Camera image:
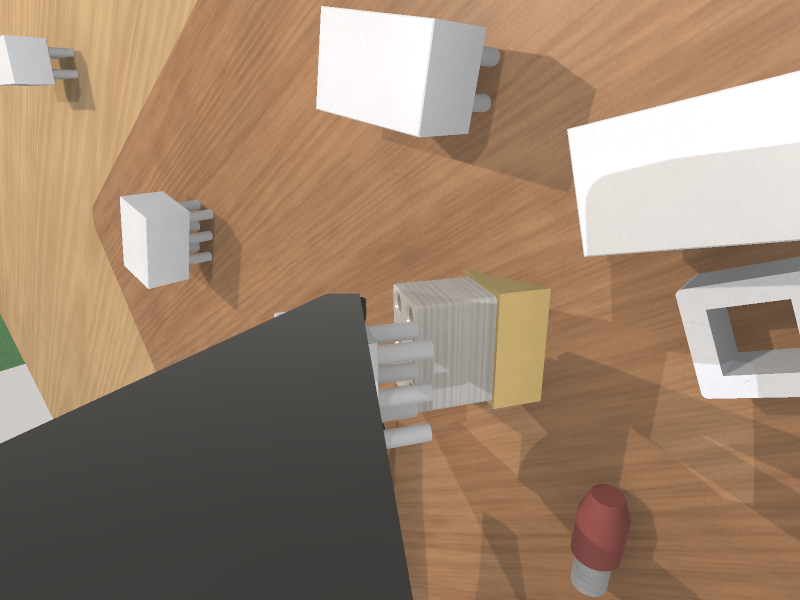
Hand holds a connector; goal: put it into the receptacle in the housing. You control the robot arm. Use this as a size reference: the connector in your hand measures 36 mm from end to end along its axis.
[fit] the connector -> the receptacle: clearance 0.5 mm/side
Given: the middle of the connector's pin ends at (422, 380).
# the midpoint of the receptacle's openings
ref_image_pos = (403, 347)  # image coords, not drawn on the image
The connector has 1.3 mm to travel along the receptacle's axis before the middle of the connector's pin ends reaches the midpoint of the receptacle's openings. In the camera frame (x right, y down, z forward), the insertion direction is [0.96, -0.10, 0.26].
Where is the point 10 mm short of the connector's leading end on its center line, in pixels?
(385, 385)
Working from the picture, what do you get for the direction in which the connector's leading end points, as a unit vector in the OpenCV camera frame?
[0.96, -0.10, 0.27]
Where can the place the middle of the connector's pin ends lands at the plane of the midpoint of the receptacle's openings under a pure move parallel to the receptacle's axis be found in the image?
(426, 379)
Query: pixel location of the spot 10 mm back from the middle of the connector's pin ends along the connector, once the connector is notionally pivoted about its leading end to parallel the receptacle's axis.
(385, 386)
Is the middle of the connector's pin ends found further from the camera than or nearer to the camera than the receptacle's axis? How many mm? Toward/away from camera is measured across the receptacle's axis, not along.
nearer, 18.8 mm
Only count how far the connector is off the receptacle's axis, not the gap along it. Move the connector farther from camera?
Yes
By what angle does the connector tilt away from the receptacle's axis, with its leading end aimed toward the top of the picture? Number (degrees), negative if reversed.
0
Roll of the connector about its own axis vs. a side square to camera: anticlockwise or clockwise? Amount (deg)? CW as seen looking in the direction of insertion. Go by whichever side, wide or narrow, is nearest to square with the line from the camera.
clockwise, 30 degrees
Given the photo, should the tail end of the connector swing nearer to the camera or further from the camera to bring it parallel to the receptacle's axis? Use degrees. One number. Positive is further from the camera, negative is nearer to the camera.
1
